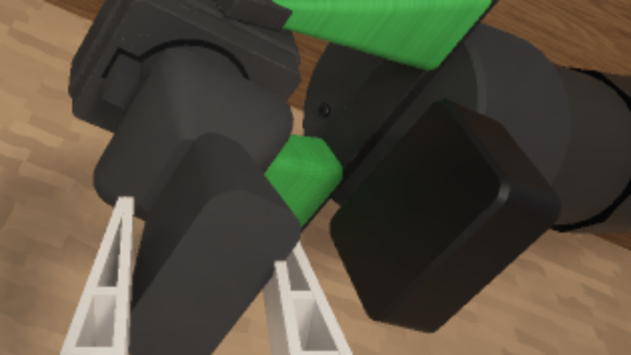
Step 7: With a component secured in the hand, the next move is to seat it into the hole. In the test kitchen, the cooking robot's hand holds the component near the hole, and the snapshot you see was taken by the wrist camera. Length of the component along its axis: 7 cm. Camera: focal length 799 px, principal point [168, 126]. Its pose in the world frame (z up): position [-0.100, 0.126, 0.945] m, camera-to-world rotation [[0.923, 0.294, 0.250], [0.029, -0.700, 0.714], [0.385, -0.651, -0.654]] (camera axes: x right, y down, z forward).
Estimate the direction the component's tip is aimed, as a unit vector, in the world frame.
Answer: [0.04, 0.97, -0.25]
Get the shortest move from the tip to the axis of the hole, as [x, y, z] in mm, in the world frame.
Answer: [0.0, 0.0, 0.2]
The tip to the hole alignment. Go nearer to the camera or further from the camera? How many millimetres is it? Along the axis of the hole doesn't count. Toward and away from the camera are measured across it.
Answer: 0.2 mm nearer
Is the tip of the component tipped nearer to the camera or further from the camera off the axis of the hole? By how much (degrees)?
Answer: 5 degrees further
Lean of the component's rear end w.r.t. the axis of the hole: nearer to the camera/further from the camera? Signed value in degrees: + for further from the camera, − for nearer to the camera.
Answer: -5
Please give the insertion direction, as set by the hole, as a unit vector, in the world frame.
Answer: [0.00, 0.98, -0.17]
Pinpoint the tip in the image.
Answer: [185, 100]
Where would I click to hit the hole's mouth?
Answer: [185, 96]
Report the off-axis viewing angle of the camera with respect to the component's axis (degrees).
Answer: 29
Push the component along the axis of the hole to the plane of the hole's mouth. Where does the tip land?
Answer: [185, 96]
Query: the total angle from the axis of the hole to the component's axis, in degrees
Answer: 5
